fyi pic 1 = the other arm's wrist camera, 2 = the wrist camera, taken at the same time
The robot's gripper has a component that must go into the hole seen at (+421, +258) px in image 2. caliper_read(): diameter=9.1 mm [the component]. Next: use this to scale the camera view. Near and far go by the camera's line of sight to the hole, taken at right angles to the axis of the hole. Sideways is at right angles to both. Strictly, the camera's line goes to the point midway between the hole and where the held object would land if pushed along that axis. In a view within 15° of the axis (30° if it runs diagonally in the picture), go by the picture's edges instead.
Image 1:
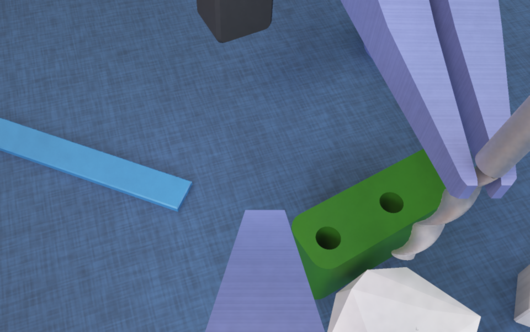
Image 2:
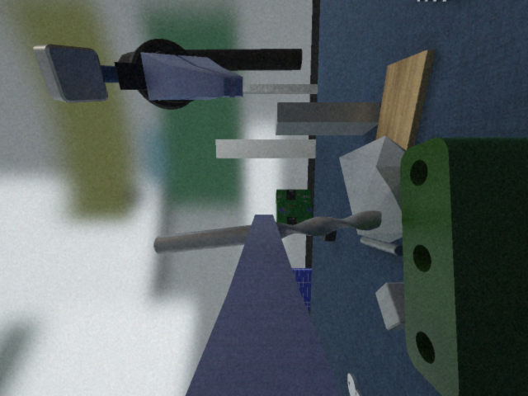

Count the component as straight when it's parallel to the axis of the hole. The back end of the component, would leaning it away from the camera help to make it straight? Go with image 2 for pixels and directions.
No

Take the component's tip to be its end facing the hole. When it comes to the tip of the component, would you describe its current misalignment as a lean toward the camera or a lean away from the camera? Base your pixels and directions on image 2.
Toward

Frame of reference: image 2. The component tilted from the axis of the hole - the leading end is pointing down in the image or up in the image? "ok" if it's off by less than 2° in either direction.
Up

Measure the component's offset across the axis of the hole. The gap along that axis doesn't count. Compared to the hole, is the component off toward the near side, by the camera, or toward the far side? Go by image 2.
Toward the far side, 19.5 mm.

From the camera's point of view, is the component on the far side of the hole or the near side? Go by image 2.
The far side

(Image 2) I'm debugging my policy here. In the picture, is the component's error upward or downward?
Upward

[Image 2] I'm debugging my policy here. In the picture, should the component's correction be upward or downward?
Downward
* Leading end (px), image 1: (402, 254)
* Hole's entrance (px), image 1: (391, 202)
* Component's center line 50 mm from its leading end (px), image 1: (472, 183)
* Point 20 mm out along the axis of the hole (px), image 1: (404, 175)
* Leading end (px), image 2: (379, 219)
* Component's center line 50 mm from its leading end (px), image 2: (272, 231)
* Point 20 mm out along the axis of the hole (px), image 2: (367, 258)
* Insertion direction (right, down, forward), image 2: [1.00, 0.00, 0.00]
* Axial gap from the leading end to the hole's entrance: 4.6 mm
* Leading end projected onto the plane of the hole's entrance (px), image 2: (389, 219)
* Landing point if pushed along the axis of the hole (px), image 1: (399, 259)

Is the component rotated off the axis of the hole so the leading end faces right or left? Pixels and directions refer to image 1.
Left
